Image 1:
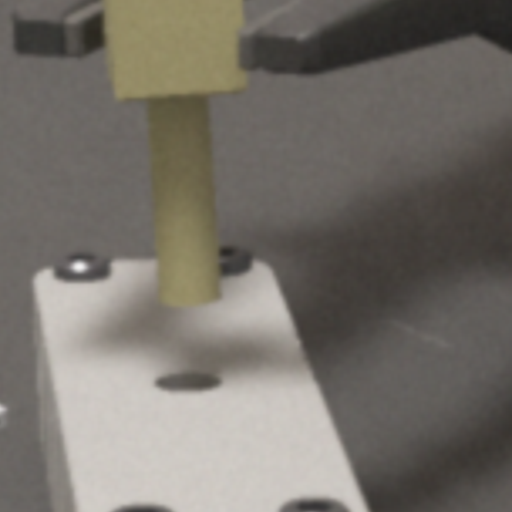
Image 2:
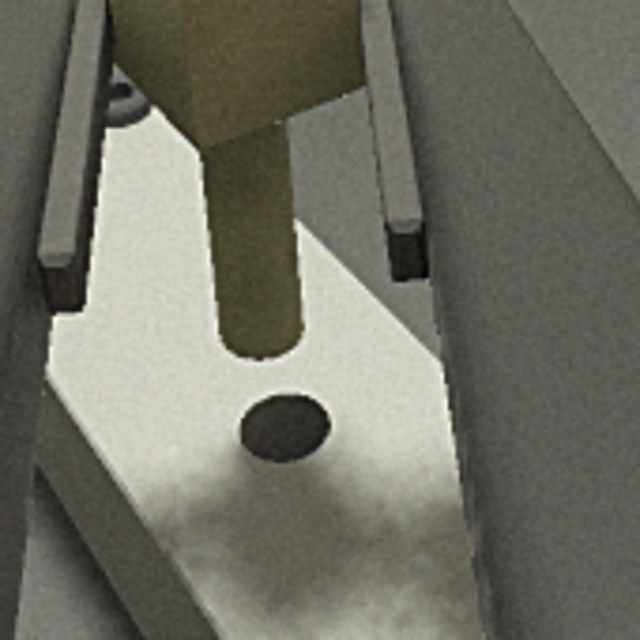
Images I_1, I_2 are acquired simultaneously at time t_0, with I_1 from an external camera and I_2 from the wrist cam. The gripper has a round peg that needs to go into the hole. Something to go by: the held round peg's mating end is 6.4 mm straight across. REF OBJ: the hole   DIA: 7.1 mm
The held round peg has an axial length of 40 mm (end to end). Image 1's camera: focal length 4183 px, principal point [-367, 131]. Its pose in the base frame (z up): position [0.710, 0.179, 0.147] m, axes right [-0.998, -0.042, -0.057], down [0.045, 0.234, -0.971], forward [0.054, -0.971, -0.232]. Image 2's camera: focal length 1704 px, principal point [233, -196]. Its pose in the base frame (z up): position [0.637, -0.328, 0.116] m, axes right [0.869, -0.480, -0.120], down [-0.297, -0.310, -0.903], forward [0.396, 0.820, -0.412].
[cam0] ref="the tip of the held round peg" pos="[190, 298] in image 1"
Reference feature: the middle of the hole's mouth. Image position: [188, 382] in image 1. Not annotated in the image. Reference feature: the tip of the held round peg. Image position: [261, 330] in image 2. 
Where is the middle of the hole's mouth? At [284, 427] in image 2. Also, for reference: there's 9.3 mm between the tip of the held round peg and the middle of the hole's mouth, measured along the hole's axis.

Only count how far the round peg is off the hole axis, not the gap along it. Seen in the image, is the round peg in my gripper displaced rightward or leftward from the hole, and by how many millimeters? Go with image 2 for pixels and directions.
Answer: Leftward, 0.7 mm
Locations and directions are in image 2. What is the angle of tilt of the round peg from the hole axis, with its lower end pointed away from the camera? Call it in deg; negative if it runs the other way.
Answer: 0
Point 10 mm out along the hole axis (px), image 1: [185, 289]
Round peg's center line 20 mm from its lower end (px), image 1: [178, 108]
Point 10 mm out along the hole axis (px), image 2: [270, 325]
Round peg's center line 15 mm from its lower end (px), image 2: [246, 166]
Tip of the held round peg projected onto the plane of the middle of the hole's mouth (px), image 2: [275, 423]
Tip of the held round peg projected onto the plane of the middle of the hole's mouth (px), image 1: [192, 384]
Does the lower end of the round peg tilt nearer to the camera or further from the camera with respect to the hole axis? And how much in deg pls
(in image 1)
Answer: Nearer, 1°
